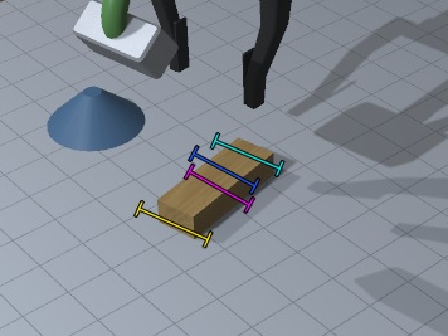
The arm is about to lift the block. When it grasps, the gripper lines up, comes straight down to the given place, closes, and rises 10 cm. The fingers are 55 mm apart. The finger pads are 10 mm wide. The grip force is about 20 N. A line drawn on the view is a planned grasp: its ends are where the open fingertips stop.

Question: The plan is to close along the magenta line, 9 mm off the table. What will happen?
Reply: It's held firmly, and lifts cleanly.
